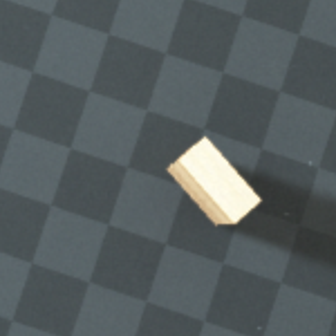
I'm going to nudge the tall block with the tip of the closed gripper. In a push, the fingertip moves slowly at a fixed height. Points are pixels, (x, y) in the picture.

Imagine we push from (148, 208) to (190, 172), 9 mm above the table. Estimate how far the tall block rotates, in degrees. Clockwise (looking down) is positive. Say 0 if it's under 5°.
24
